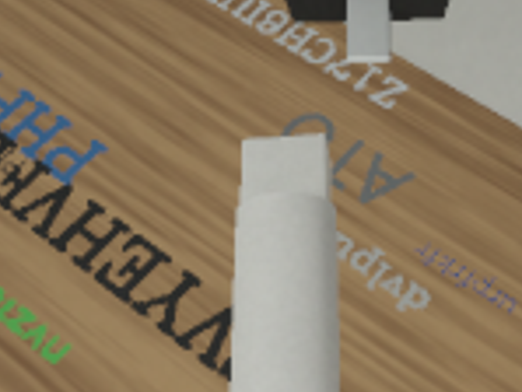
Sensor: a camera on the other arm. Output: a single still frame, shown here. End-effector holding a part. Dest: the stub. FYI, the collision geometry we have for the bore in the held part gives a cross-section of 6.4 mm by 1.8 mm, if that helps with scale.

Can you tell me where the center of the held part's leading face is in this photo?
(287, 148)
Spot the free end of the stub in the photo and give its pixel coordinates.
(368, 61)
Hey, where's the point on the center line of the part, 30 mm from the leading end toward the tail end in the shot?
(285, 369)
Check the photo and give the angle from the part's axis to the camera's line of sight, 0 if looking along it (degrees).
57°
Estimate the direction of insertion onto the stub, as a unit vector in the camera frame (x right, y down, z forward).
[0.01, -0.94, 0.35]
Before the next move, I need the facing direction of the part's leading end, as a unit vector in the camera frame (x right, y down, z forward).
[-0.01, -0.92, 0.39]
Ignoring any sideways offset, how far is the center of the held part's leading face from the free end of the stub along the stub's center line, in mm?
13.1 mm
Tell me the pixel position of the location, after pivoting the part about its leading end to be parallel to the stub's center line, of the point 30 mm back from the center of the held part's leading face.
(280, 372)
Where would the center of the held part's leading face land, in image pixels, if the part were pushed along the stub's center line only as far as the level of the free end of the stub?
(289, 63)
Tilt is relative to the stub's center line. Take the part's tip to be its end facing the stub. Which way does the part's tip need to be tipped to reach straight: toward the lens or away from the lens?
Toward the lens, by 2°.
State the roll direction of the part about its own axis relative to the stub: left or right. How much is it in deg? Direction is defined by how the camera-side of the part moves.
Left, 3°
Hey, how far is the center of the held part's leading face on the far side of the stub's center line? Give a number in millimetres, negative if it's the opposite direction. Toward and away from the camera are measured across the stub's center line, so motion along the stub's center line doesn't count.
0.7
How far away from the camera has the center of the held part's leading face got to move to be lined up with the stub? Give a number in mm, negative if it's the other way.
-0.7
